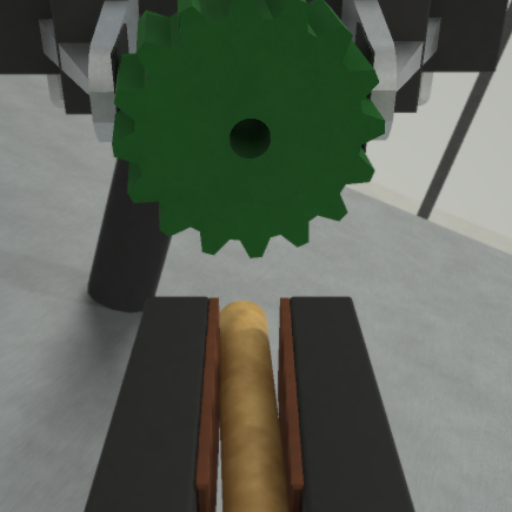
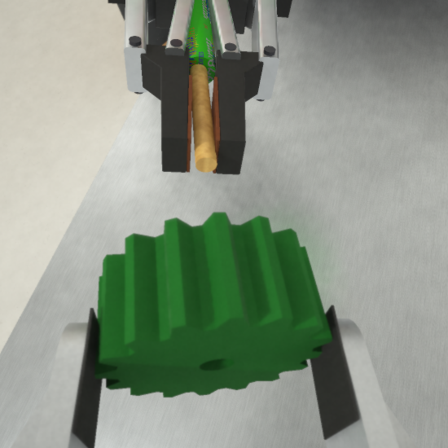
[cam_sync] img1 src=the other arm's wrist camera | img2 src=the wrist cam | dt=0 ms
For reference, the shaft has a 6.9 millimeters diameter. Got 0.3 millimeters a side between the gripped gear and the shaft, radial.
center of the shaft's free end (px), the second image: (206, 165)
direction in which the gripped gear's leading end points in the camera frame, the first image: [0.10, 0.58, -0.81]
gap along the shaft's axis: 4.38 cm
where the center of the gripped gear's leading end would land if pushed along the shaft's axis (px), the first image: (267, 263)
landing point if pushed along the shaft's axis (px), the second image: (196, 144)
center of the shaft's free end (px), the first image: (241, 321)
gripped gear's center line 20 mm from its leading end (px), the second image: (216, 357)
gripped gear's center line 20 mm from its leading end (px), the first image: (239, 101)
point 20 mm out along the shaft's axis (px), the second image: (210, 215)
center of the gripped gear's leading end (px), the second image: (205, 273)
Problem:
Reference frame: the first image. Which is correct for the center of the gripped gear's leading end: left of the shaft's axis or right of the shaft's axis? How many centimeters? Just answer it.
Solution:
right, 0.42 cm
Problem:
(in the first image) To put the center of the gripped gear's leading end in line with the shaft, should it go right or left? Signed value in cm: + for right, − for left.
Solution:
-0.42
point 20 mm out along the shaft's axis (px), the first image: (236, 250)
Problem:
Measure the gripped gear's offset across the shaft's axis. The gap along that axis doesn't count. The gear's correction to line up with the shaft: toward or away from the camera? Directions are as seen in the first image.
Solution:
Away
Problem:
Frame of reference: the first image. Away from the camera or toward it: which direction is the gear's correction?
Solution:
Away from the camera.
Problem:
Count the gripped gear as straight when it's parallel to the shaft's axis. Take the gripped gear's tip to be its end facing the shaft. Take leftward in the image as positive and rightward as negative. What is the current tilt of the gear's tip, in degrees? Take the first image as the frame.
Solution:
-3°
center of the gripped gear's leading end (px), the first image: (250, 138)
